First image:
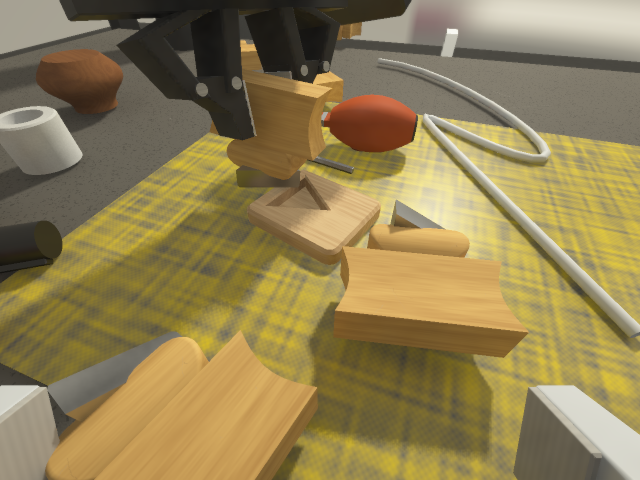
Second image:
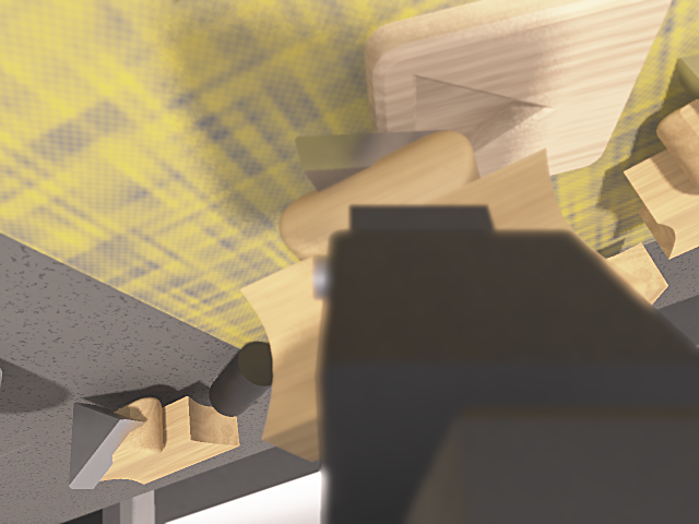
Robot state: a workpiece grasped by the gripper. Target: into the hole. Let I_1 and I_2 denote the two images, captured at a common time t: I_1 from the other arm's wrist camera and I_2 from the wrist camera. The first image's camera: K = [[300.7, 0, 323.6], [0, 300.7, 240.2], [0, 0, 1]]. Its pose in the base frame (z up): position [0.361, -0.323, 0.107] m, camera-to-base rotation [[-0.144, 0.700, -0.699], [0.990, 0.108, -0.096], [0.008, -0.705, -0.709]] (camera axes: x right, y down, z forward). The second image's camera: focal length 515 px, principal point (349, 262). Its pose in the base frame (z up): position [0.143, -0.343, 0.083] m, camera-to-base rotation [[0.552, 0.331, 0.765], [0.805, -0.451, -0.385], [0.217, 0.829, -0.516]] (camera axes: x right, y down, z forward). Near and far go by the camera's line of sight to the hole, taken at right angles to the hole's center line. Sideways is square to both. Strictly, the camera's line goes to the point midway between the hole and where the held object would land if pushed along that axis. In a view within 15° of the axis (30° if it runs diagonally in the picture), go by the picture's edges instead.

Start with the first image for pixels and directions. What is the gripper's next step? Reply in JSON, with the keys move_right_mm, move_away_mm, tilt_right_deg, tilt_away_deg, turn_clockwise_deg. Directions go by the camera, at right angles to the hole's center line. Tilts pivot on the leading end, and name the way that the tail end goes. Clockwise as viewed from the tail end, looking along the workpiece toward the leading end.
{"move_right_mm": 15.7, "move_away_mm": -14.6, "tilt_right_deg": -5, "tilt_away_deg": -2, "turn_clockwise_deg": 14}
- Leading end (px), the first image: (268, 178)
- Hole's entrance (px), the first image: (299, 195)
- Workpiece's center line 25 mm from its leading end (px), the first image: (267, 135)
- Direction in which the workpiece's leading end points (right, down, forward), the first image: [-0.09, 0.74, 0.66]
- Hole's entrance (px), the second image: (461, 132)
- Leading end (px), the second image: (367, 167)
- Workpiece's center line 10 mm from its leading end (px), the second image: (380, 200)
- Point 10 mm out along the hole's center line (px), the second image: (477, 166)
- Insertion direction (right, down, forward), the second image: [-0.22, -0.83, 0.52]
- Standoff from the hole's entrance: 2.7 mm
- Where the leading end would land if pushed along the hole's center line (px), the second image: (364, 158)
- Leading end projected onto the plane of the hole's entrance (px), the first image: (269, 182)
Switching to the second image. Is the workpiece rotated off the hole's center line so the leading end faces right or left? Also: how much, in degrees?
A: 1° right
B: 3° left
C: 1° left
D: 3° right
B
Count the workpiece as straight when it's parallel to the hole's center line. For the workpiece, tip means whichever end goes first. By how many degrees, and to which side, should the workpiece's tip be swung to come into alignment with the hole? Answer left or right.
3 degrees, right
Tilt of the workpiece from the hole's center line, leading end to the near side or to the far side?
Far side
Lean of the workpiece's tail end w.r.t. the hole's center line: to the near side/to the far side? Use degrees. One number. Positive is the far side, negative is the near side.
-5
